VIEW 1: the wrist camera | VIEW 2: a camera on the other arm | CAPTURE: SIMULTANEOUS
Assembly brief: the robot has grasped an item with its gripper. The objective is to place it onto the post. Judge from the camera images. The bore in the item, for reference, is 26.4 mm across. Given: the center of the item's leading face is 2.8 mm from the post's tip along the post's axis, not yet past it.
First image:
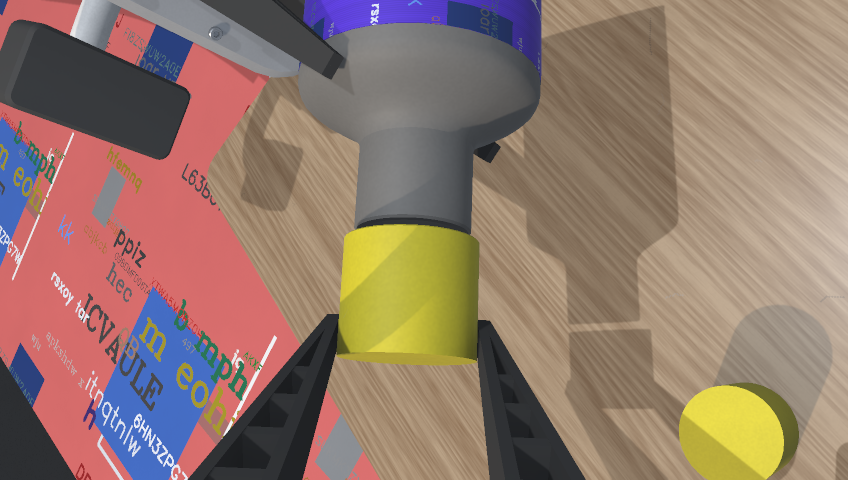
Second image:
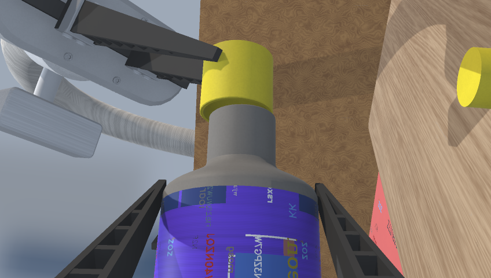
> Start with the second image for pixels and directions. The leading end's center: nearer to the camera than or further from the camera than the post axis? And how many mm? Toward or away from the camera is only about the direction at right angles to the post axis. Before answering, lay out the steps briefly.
The second image: leading end at (236, 114), post at (242, 118)
The first image: leading end at (412, 241), post at (412, 232)
Let g be the gap along the axis, d the offset away from the second image's camera, and s the offset to the right in the second image
s ≈ -2.5 mm
In the second image it looks 1.6 mm out along the axis: 0.9 g - 0.43 d = 1.6
In the first image it looks 0.0 mm across the axis (right is positive): 0.75 d + 0.67 s = 0.0
Solving: g = 2.8 mm, d = 2.2 mm
=> 2.2 mm further
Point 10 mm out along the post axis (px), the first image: (410, 277)
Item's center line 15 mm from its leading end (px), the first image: (408, 310)
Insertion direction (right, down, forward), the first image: [0.04, -0.97, 0.24]
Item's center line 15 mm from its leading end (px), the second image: (237, 81)
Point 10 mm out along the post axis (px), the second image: (243, 96)
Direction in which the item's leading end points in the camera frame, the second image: [-0.03, 0.92, -0.38]
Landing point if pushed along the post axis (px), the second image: (236, 120)
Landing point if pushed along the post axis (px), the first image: (412, 228)
